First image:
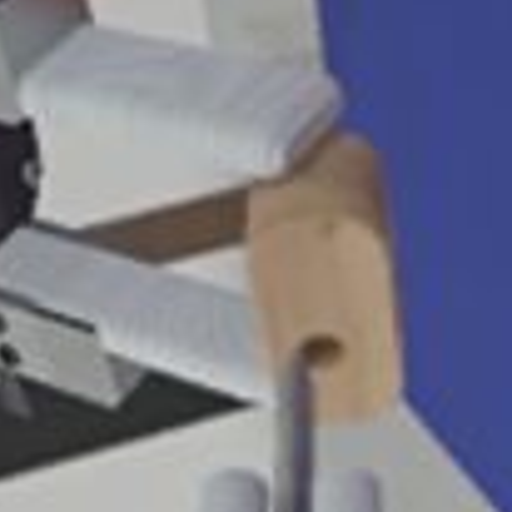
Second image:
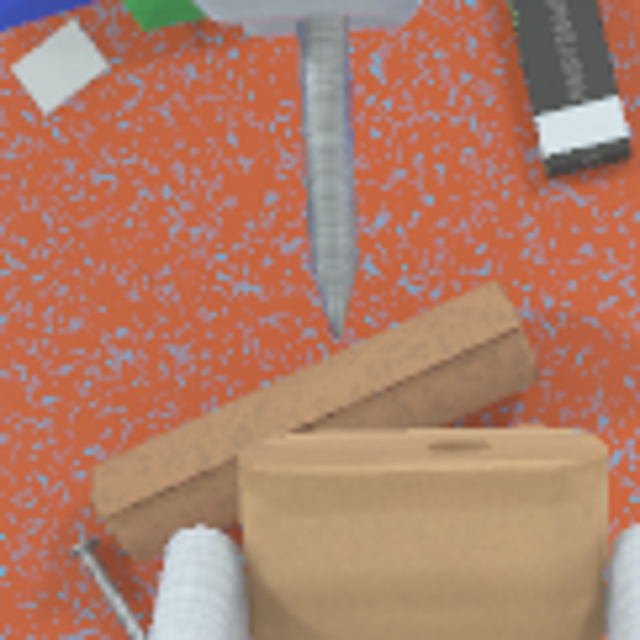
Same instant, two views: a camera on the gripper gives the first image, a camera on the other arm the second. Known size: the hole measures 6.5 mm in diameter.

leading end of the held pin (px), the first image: (297,346)
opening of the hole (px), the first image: (321,352)
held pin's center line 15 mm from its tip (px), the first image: (295,433)
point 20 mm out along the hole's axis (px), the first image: (321,459)
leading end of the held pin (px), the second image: (337,339)
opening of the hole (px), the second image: (458,446)
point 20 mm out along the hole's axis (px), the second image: (453,238)
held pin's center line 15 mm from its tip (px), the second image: (329,175)
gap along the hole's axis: 11 mm
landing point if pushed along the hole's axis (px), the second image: (343,452)
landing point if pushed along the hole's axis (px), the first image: (298,289)

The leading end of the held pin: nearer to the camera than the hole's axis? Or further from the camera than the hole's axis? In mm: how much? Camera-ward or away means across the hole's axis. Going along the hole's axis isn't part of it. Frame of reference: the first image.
nearer, 11 mm

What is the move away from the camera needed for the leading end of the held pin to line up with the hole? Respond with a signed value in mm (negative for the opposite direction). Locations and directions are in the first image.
11

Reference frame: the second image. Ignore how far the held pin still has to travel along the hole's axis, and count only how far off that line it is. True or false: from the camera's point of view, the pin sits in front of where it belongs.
True

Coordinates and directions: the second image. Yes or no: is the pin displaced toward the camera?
Yes
